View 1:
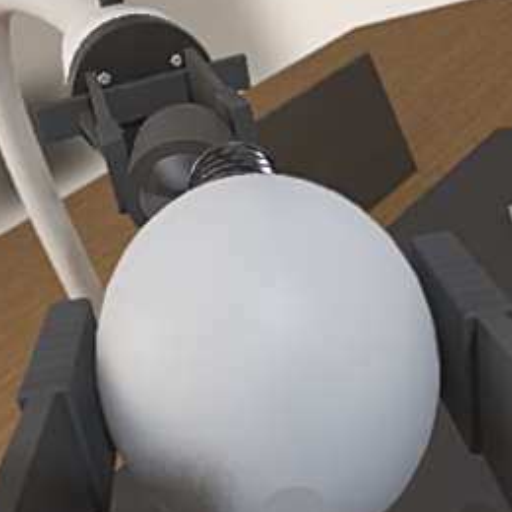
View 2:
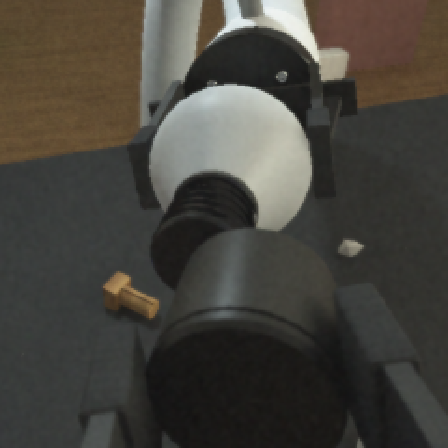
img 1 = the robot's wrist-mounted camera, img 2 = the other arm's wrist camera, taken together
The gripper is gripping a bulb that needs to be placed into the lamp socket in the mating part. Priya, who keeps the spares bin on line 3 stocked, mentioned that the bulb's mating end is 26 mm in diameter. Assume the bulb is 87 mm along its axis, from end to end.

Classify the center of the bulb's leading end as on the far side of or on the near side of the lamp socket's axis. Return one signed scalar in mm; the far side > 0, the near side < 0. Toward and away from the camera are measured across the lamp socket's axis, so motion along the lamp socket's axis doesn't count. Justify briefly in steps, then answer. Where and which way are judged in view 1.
View 1: leading end at (233, 180), lamp socket at (185, 195)
View 2: leading end at (197, 260), lamp socket at (257, 296)
Let g be the gap along the axis, d the offset away from view 1's camera, and s the offset to the right in view 1
s ≈ 14.1 mm
In view 1 it looks -3.9 mm out along the axis: 0.5 g + 0.86 d - 0.08 s = -3.9
In view 2 it looks 5.6 mm out along the axis: 0.61 g - 0.74 d - 0.28 s = 5.6
Solving: g = 6.9 mm, d = -7.2 mm
Answer: -7.2

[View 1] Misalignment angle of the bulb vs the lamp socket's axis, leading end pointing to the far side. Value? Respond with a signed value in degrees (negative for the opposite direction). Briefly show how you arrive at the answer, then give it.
If it were straight, the bulb would be seen about 29° from end-on
It's seen about 28° from end-on
Its back end leans 29 - 28 = 1° to the near side, so its leading end points to the far side
Answer: 1

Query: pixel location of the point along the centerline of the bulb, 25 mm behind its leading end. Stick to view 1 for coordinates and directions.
(242, 230)

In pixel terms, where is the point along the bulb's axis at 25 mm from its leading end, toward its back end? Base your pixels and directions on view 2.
(214, 211)

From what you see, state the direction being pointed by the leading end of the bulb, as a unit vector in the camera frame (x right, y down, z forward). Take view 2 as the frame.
[-0.20, 0.34, -0.92]

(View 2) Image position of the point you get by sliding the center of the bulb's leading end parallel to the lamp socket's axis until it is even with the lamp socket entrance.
(191, 276)

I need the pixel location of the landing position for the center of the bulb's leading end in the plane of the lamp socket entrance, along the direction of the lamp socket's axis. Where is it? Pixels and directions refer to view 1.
(231, 169)
